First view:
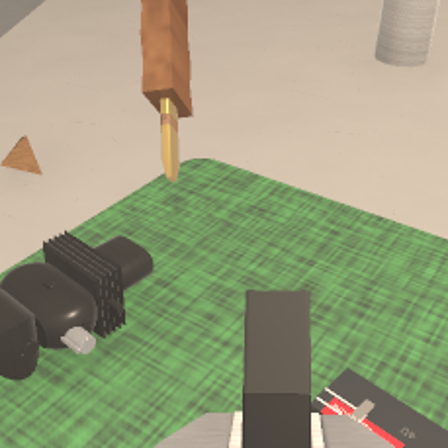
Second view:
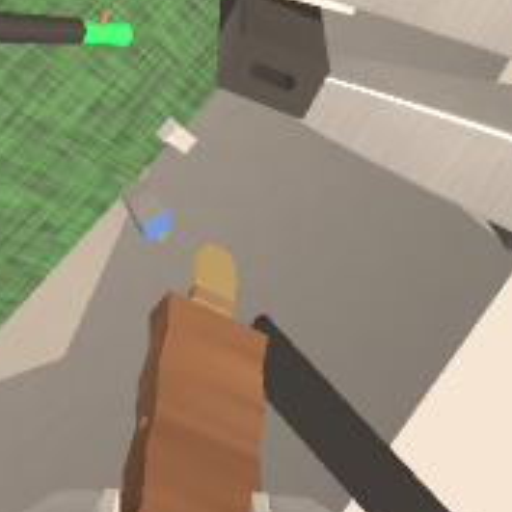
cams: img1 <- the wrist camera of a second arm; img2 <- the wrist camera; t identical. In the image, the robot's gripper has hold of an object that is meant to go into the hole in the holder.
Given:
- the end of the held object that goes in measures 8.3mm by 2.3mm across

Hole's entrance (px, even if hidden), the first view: (277, 294)
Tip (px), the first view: (171, 179)
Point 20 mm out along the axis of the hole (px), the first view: (278, 201)
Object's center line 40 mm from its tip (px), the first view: (165, 20)
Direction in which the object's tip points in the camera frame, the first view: [0.09, 0.94, -0.34]
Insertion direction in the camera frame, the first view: [-0.01, 0.94, -0.33]
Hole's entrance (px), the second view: (272, 76)
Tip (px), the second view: (216, 248)
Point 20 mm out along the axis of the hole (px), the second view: (275, 132)
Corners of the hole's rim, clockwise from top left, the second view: (254, 60), (298, 78), (291, 92), (246, 75)
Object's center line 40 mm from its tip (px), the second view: (197, 439)
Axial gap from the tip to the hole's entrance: 24.9 mm
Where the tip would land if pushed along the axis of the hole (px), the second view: (219, 170)
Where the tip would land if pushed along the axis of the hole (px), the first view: (164, 293)
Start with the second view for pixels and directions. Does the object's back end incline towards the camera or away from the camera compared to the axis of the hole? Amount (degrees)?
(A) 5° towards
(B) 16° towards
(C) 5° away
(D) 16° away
C
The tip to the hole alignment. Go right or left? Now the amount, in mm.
Right, 10.4 mm
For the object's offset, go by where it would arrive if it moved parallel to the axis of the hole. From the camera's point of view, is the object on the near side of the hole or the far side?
The far side.
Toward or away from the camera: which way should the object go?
Toward the camera
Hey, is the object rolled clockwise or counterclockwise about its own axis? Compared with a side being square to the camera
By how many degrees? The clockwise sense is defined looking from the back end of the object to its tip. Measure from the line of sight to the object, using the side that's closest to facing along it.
Clockwise, 26°
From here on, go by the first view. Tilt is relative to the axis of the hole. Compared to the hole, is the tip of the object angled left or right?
Right.
